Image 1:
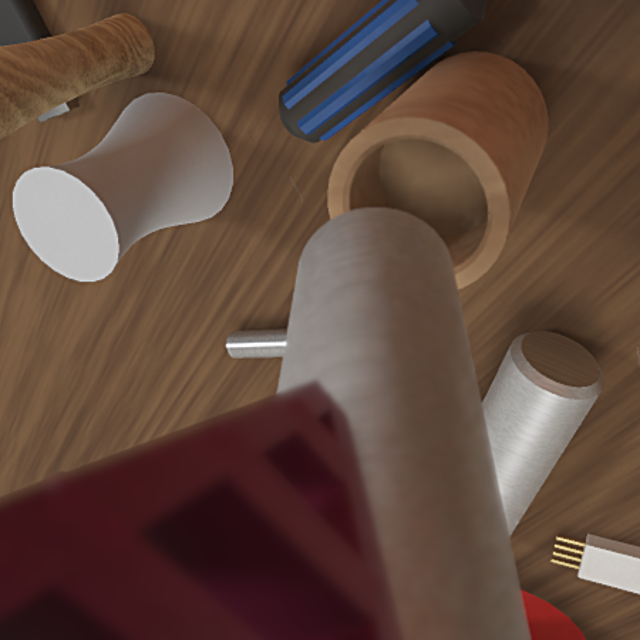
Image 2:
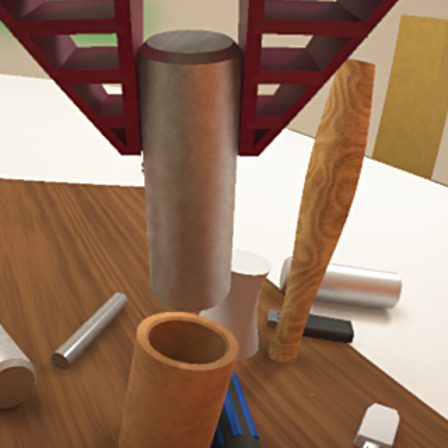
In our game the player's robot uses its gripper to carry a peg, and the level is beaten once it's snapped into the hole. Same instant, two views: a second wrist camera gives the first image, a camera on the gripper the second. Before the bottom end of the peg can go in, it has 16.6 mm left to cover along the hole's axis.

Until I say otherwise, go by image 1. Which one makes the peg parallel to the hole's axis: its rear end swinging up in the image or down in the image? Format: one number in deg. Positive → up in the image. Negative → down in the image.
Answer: 1

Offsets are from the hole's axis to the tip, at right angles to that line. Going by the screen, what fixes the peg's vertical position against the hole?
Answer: Bring it higher

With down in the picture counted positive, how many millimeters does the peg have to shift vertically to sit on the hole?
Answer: -3.5 mm

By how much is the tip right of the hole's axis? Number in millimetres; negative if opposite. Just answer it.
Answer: -1.6

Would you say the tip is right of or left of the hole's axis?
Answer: left

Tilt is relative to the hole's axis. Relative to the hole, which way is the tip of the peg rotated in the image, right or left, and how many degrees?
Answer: Left, 19 degrees

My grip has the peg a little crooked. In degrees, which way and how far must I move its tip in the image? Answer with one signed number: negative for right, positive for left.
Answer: -19°
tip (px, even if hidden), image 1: (375, 273)
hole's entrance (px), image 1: (415, 212)
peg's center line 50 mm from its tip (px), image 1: (380, 524)
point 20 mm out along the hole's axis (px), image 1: (378, 264)
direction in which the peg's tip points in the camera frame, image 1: [0.01, -0.57, 0.82]
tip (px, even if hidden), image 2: (190, 288)
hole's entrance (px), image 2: (188, 338)
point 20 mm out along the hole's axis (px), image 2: (200, 284)
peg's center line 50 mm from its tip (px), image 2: (190, 142)
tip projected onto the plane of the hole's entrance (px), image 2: (181, 332)
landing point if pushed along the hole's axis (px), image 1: (405, 229)
